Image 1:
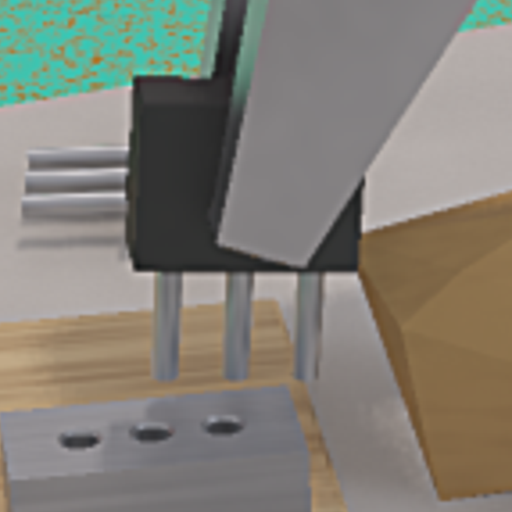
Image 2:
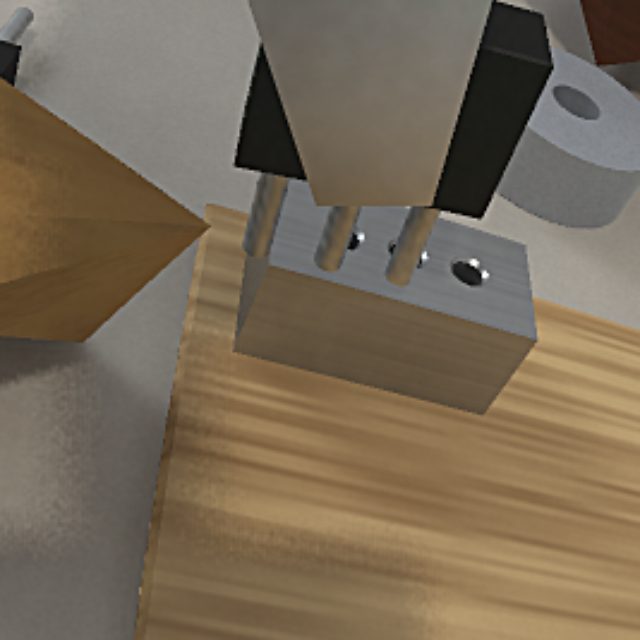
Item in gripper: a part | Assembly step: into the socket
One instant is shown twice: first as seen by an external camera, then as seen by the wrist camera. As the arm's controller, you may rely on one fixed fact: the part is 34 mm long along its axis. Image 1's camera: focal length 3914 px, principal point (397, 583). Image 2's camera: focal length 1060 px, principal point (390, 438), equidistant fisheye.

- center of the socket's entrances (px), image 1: (151, 431)
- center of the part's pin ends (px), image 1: (234, 375)
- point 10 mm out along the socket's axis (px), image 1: (146, 350)
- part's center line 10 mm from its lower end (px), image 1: (239, 293)
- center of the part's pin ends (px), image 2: (327, 261)
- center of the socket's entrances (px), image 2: (407, 252)
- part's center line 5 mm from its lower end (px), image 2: (338, 229)
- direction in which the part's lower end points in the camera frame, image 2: [-0.27, 0.56, 0.78]
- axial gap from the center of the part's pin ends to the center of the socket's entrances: 2 mm
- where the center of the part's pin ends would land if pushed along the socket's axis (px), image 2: (321, 274)
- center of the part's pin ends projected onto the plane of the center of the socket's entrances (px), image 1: (235, 392)
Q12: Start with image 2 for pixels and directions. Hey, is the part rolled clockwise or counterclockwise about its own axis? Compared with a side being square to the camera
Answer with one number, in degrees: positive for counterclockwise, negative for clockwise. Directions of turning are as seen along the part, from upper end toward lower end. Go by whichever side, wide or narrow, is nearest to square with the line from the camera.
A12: 10
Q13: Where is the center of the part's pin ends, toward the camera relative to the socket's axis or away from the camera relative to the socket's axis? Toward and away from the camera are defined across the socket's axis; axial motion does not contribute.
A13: toward
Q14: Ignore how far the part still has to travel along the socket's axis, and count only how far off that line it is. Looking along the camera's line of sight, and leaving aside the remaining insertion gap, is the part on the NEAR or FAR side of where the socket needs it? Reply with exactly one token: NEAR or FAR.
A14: NEAR
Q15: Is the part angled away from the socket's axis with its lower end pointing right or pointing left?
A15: right
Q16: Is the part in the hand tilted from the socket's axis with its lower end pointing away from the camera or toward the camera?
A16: away
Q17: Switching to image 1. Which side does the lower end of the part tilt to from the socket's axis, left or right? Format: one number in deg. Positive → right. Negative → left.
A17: -5
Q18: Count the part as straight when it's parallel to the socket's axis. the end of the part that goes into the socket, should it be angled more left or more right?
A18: right
